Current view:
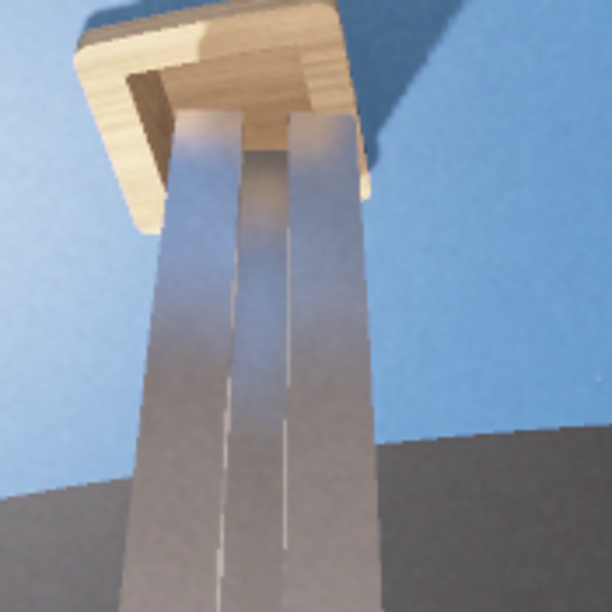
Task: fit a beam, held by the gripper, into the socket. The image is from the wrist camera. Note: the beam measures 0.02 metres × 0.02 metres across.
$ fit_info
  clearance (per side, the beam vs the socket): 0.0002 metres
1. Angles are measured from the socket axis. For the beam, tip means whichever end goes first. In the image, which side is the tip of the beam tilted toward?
Right

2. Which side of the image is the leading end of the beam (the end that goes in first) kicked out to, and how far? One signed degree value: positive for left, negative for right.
-1.6°

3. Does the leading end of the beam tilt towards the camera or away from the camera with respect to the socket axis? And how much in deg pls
1.4° away

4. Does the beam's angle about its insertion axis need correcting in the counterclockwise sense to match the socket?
Yes.

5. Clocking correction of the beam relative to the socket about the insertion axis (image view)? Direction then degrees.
CCW 12.0 deg

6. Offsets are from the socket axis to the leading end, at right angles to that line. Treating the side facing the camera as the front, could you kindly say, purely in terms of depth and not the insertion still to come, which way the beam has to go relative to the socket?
Toward the front

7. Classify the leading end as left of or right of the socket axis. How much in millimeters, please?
4.2 mm right

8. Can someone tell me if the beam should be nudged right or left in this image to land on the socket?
It should be nudged left.

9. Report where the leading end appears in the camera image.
(265, 179)

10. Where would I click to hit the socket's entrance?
(229, 125)

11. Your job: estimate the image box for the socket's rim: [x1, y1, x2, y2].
[123, 43, 326, 201]

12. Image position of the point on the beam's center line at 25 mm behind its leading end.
(261, 313)

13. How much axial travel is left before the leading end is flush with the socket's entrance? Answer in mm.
7.5 mm

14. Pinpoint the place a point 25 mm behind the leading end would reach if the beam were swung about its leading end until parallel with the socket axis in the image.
(267, 317)

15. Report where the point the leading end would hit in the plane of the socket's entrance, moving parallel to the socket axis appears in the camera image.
(264, 145)
